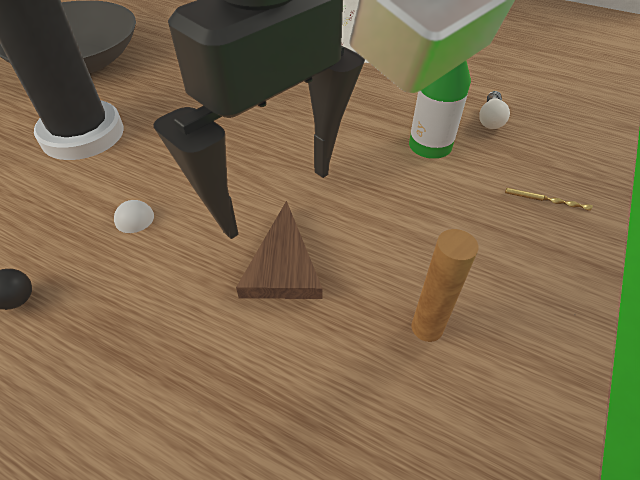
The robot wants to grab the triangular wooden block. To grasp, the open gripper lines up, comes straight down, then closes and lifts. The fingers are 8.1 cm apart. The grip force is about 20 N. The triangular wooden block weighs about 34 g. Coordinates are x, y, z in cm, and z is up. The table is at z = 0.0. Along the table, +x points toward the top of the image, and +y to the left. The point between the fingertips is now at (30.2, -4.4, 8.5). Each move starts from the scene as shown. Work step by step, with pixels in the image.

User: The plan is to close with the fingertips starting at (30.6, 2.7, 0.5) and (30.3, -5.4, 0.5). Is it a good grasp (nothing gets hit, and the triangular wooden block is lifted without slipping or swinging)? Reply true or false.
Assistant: Open fingertips: (204, 263) and (296, 266)
Their height above the table: 0.5 cm
Way in: a finger hits the triangular wooden block at (296, 262).
Answer: false

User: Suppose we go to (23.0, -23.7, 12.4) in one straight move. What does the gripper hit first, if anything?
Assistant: Path of the gripper's tip: (278, 201) to (608, 242)
Height above the table: 8.5 cm to 12.4 cm
Nothing is in the way.
Answer: Nothing

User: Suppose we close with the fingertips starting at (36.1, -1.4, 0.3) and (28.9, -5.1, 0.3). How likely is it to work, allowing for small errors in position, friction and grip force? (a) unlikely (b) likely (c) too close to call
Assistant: Open fingertips: (256, 218) and (292, 280)
Their height above the table: 0.3 cm
Way in: a finger hits the triangular wooden block at (287, 274).
Answer: a
